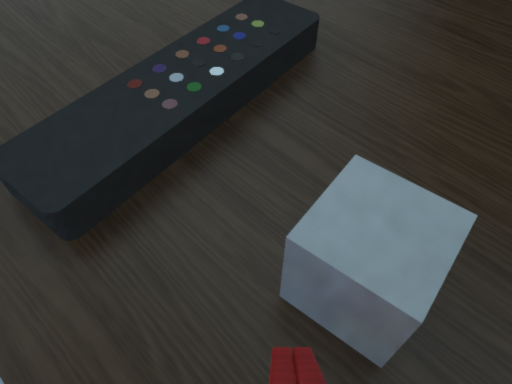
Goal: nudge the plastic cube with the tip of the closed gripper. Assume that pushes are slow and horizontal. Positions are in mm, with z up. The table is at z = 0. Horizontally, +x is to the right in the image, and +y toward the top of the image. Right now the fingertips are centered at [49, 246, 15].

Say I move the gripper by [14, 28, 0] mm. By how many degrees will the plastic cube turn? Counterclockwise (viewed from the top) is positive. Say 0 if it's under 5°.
-14
